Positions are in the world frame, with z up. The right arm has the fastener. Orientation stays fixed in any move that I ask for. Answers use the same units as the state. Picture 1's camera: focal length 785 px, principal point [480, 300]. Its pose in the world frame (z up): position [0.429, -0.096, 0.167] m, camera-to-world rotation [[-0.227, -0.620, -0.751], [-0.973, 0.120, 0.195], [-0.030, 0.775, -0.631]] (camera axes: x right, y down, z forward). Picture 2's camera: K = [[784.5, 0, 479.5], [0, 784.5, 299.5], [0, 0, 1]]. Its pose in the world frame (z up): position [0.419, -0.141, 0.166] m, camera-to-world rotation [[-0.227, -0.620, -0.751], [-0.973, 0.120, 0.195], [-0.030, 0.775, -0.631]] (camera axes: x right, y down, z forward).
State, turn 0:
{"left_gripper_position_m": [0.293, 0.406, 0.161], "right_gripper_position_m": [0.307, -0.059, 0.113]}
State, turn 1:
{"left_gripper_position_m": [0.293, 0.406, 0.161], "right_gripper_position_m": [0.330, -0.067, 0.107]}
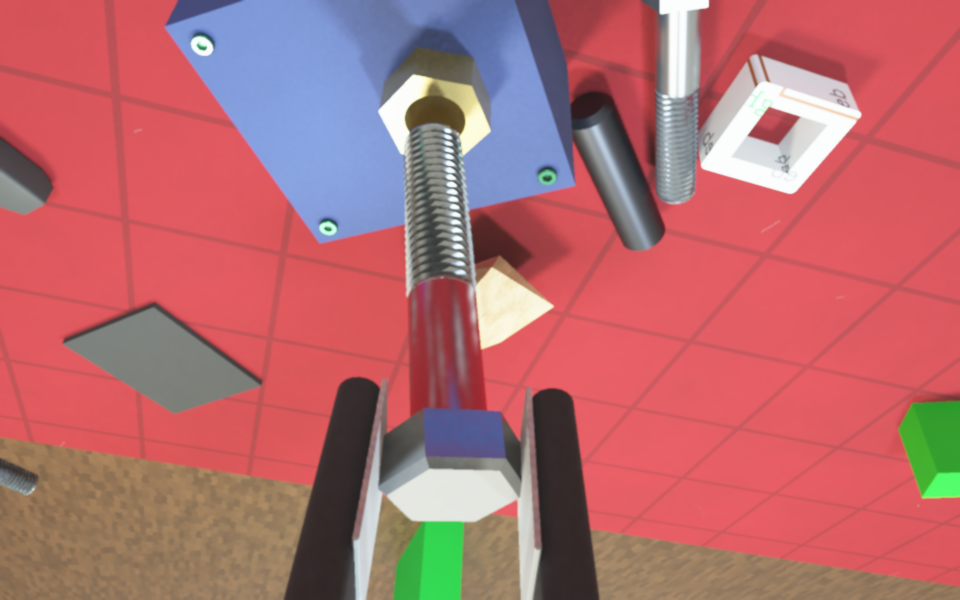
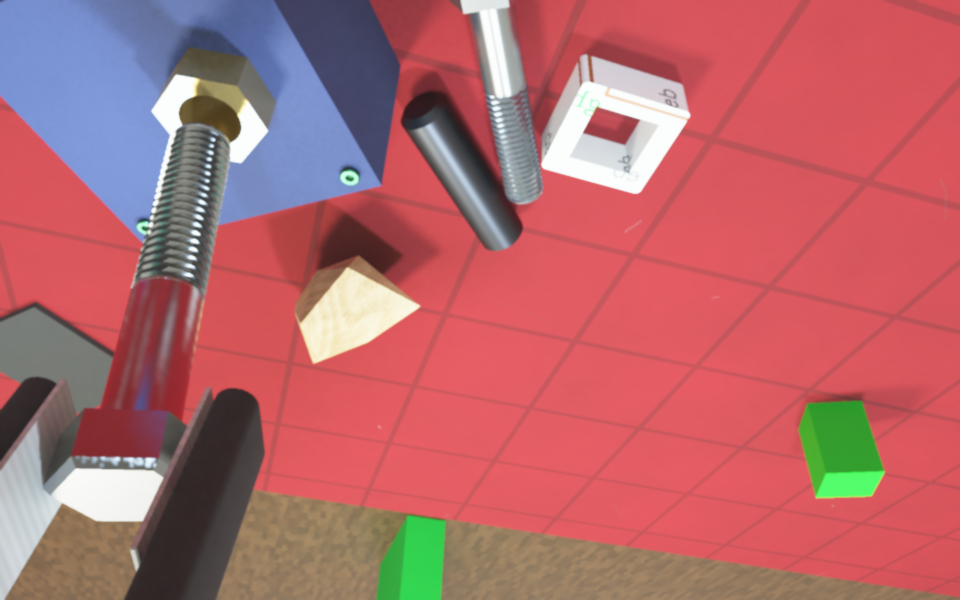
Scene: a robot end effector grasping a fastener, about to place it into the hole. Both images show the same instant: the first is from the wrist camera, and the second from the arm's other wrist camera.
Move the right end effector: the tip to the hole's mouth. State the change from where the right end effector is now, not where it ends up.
[0.000, 0.000, -0.007]

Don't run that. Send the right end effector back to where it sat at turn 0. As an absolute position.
[0.307, -0.059, 0.113]
